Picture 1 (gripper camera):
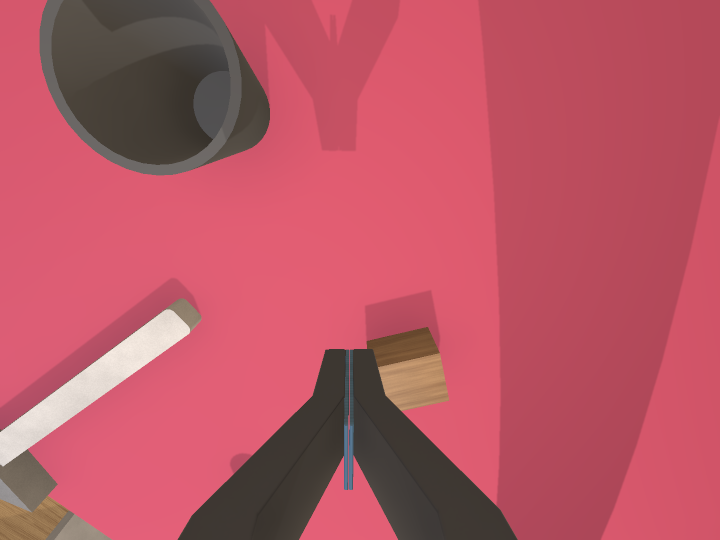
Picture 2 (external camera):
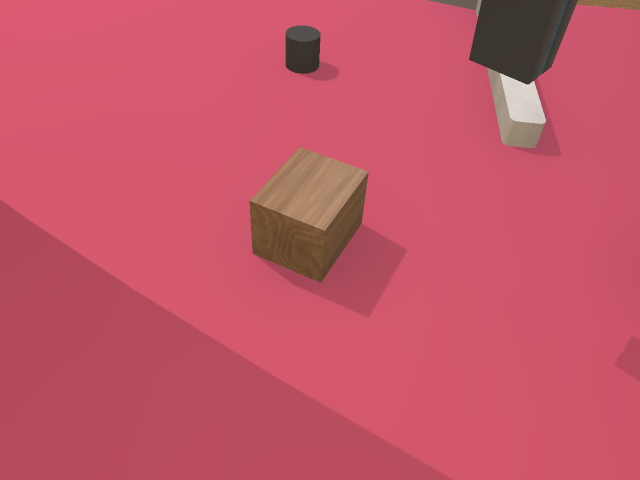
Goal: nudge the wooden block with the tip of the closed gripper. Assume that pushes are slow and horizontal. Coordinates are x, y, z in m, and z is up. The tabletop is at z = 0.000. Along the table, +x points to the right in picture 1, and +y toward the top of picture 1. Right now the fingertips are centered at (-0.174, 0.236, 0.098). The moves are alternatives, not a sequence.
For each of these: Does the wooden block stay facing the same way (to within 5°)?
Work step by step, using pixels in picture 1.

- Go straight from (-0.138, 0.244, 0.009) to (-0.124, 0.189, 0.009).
Center of mass: (405, 369)
Path: (407, 274) to (424, 352)
Looking along the push, its line passes 0.015 m left of the center of mass.
Pushing on the left turns it clockwise.
Answer: No.

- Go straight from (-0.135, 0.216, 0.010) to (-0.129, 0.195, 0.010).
Center of mass: (405, 369)
Path: (410, 315) to (417, 344)
Looking along the push, its line passes 0.011 m left of the center of mass.
Pushing on the left turns it clockwise.
Answer: No.

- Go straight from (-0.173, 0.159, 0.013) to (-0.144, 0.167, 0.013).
Center of mass: (405, 369)
Path: (351, 393) to (394, 384)
Looking along the push, its line passes 0.012 m right of the center of mass.
Pushing on the right turns it counterclockwise.
Answer: No.
